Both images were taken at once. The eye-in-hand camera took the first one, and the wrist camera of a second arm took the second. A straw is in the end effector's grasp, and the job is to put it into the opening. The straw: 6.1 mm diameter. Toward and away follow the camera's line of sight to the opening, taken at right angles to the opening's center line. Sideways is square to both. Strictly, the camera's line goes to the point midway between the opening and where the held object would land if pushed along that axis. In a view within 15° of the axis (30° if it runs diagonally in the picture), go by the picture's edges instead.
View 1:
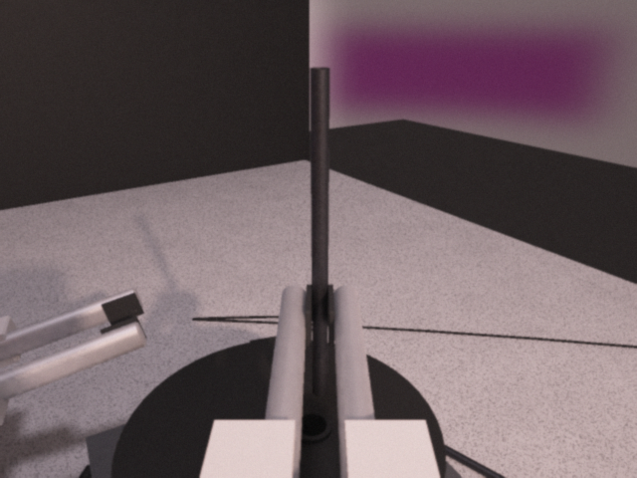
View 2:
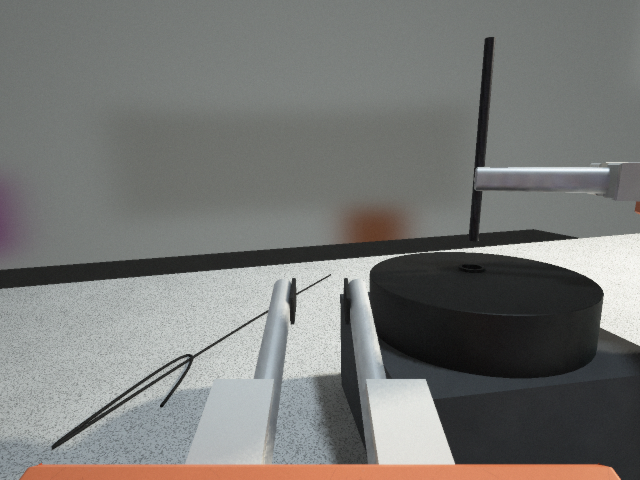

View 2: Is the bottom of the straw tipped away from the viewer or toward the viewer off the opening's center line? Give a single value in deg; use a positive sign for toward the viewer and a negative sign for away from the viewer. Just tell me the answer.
0
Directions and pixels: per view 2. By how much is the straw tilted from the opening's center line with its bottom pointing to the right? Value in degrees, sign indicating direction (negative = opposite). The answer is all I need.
-1
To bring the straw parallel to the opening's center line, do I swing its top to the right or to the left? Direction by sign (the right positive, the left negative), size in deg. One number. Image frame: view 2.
-1
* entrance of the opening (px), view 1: (311, 424)
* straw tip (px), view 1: (319, 391)
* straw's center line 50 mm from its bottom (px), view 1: (319, 282)
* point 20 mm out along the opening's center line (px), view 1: (312, 385)
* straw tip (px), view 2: (473, 240)
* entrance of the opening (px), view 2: (471, 266)
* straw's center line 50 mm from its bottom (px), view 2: (479, 164)
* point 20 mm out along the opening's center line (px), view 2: (473, 237)
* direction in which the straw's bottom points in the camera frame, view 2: [0.00, 0.98, 0.21]
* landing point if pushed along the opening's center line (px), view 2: (471, 265)
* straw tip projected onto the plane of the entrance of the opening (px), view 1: (319, 424)
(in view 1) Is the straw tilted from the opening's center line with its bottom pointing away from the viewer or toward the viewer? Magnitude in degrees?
away, 1 degree
